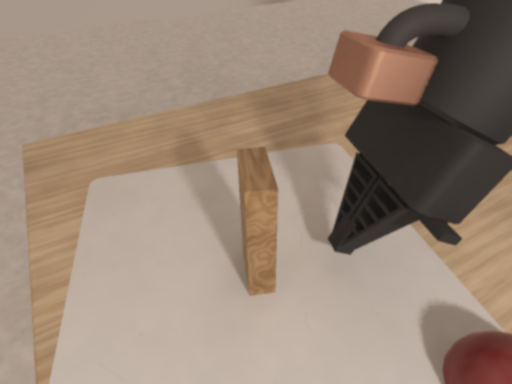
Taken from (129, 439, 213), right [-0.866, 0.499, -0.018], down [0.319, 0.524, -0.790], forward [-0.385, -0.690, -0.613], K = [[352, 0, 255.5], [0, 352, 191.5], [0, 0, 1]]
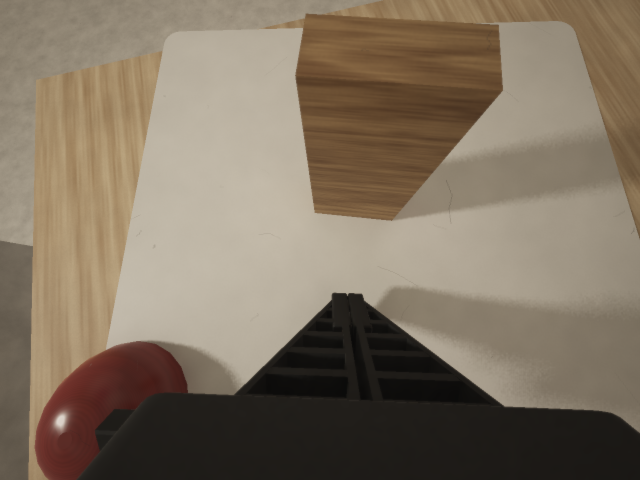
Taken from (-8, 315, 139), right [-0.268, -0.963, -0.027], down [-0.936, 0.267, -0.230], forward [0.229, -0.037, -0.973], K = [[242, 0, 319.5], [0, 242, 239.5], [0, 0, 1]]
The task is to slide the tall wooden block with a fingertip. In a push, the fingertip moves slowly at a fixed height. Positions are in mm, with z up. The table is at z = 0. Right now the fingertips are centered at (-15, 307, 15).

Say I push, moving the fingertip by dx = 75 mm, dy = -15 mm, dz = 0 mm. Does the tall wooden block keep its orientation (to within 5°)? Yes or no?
No

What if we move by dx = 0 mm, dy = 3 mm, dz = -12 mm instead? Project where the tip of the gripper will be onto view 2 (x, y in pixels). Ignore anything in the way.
(339, 308)

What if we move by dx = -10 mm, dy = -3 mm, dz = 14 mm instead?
(361, 331)
